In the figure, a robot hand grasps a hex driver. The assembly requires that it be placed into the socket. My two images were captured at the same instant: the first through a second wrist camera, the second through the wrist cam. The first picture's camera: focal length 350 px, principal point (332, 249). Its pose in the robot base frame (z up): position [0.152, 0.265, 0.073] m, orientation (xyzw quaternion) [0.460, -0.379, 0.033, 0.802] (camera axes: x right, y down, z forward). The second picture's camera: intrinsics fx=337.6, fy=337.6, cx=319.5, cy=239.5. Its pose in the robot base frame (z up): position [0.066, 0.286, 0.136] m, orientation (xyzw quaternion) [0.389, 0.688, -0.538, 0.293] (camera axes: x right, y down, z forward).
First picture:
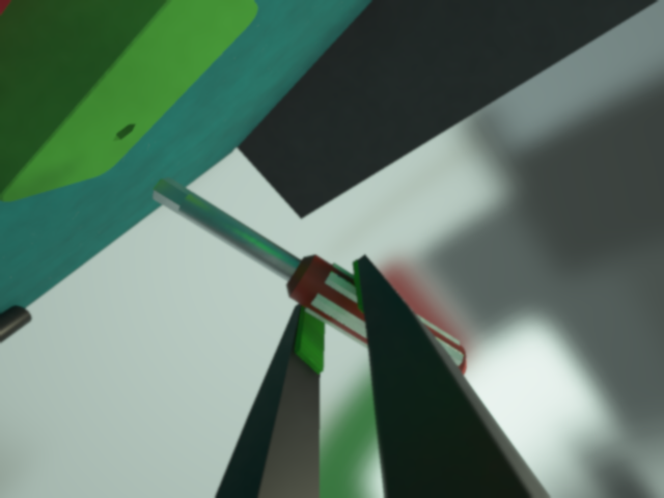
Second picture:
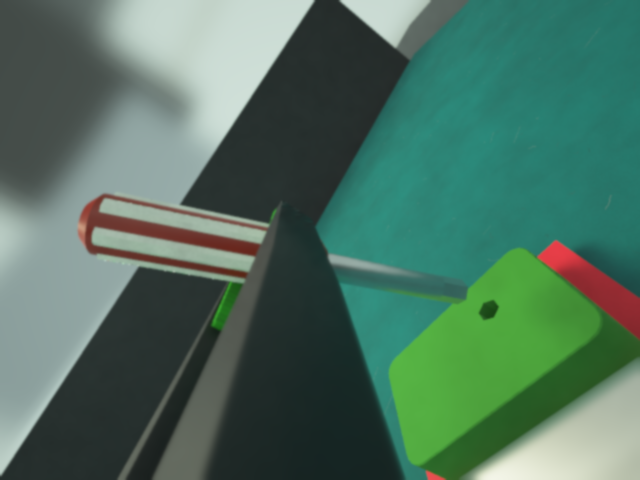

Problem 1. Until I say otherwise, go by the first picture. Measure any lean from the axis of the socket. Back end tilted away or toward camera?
toward

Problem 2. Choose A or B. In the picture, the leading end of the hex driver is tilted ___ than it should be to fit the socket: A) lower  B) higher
A

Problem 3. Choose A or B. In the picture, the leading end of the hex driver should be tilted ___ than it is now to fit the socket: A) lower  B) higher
B

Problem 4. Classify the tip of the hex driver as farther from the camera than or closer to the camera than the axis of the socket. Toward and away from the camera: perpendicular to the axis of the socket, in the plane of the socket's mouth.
closer

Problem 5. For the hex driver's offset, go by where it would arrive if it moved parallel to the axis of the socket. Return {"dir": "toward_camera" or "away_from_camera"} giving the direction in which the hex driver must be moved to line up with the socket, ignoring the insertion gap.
{"dir": "away_from_camera"}
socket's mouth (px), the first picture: (124, 132)
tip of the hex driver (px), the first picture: (159, 187)
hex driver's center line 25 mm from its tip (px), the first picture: (226, 228)
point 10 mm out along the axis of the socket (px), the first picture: (148, 156)
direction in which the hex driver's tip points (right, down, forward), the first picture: [-0.84, -0.53, -0.08]
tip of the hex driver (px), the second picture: (461, 292)
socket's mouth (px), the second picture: (488, 309)
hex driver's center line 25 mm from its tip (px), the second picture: (398, 280)
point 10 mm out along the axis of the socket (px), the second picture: (470, 297)
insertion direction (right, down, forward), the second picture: [0.82, 0.51, 0.25]
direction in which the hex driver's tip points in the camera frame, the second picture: [0.95, 0.20, 0.23]
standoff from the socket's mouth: 20.2 mm
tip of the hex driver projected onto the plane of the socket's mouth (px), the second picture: (500, 318)
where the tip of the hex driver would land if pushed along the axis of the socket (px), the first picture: (109, 137)

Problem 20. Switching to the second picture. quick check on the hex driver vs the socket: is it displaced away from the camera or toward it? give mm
toward the camera, 7.0 mm

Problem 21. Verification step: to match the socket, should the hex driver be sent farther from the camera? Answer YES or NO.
YES
